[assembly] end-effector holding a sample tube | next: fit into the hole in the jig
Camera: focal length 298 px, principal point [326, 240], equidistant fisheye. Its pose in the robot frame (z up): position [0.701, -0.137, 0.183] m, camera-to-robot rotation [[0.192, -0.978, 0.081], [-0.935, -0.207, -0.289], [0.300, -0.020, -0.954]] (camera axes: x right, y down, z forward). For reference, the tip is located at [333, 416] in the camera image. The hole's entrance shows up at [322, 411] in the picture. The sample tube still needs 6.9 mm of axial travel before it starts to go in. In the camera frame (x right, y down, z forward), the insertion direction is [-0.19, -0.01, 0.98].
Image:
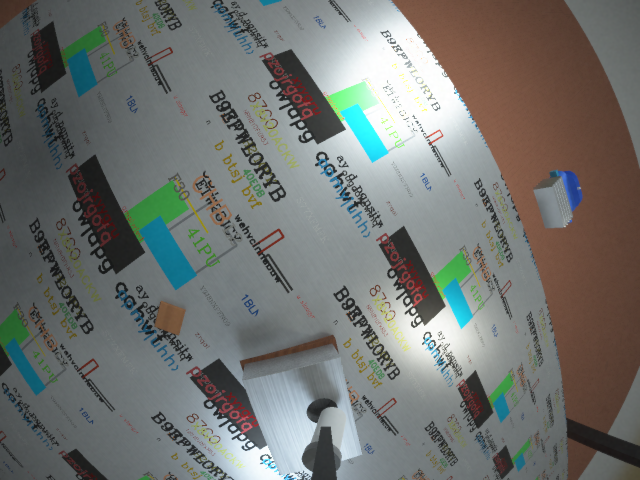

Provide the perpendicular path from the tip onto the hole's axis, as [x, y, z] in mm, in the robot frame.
[-0.7, 5.3, -0.6]
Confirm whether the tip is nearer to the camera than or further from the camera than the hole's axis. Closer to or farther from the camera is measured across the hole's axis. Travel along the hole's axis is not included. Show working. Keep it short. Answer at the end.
Tip at [333, 416], hole at [322, 411]
Gap along the axis ≈ 6.9 mm
Pushed straight in, it lands at [331, 410]
Its miss has a component of 2.4 px further from the camera
Scale that way ≈ 1.29 px/mm
Offset = 2.4 / 1.29 = 1.9 mm
Answer: Further
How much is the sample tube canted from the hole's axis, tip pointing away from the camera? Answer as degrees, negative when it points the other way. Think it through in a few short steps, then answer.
Tip at [333, 416]
10 mm back along its center line: [330, 426]
If it were straight, that would be at [337, 426]
The difference has a component of 1.3 px nearer to the camera
At about 1.33 px/mm, that's 1.3 / 1.33 = 1.0 mm
Its rear end leans asin(1.0 / 10) = 6° that way, so its tip points further from the camera
Answer: 6
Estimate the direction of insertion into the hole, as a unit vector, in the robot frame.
[0.05, -0.11, -0.99]
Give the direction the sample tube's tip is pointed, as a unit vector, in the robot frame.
[0.11, -0.44, -0.89]
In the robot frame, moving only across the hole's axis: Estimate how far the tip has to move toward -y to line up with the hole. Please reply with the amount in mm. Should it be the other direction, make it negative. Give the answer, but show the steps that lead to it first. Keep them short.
Move to the right ≈ -5.0 mm, along [0.47, -0.88, 0.12]
Move further from the camera ≈ -1.8 mm, along [-0.88, -0.47, 0.01]
y: -5.0 × -0.88 + -1.8 × -0.47 = 5.2 mm
Answer: -5.2
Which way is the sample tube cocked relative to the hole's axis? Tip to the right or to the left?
Right
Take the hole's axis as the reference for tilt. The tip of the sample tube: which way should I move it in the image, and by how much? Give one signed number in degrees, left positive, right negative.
19°
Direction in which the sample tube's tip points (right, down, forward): [0.16, 0.00, 0.99]
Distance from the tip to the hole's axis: 5.4 mm
